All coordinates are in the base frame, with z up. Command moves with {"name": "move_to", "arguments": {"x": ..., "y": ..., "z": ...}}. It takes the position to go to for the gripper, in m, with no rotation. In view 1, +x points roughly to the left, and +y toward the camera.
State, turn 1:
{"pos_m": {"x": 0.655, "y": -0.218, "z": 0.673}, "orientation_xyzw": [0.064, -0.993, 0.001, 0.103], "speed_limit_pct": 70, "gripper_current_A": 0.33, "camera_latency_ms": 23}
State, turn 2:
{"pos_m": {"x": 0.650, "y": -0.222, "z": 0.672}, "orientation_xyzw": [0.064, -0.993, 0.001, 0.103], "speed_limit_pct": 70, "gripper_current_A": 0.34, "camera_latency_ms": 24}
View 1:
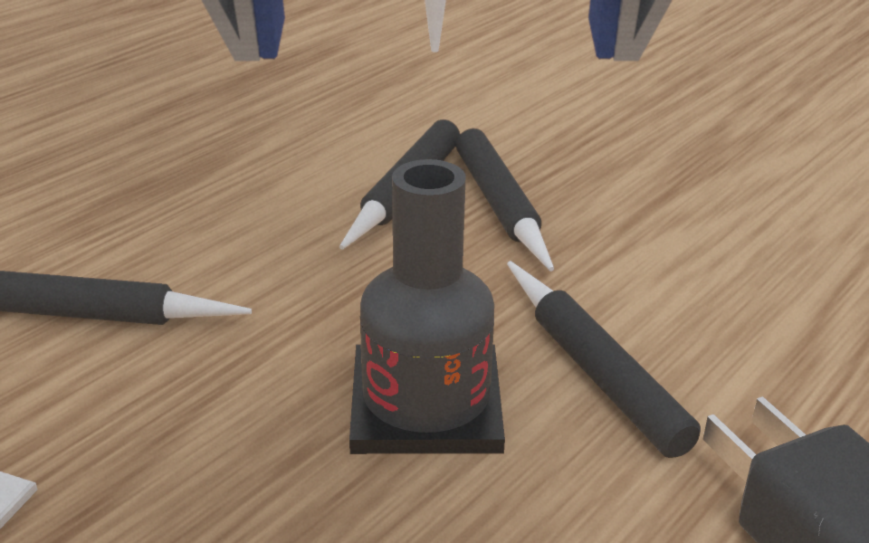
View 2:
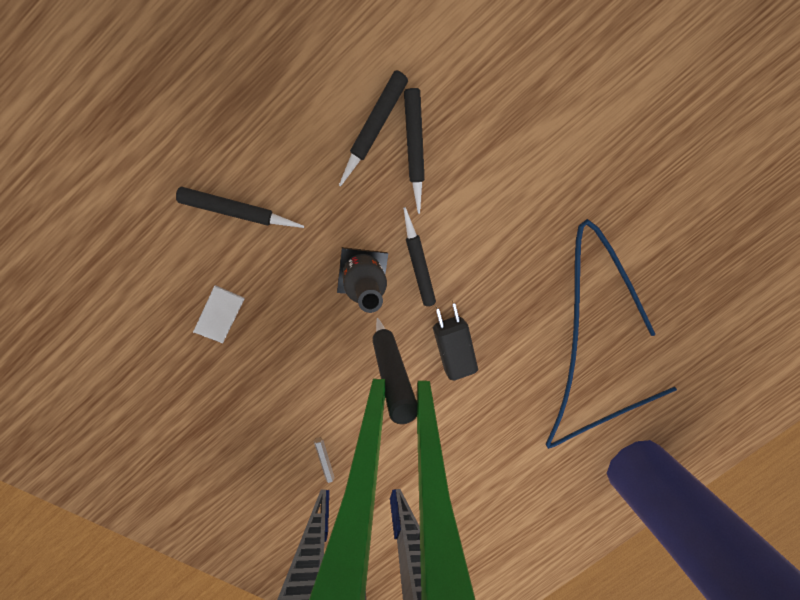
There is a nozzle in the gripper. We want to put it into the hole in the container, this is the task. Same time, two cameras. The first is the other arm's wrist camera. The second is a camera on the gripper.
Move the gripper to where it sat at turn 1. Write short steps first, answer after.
Now at {"x": 0.650, "y": -0.222, "z": 0.672}
Move by {"x": 0.005, "y": 0.004, "z": 0.001}
x: 0.650 + 0.005 = 0.655
y: -0.222 + 0.004 = -0.218
z: 0.672 + 0.001 = 0.673
=> {"name": "move_to", "arguments": {"x": 0.655, "y": -0.218, "z": 0.673}}
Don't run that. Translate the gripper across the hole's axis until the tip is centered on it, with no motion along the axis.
{"name": "move_to", "arguments": {"x": 0.651, "y": -0.222, "z": 0.672}}
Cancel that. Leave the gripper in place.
{"name": "move_to", "arguments": {"x": 0.650, "y": -0.222, "z": 0.672}}
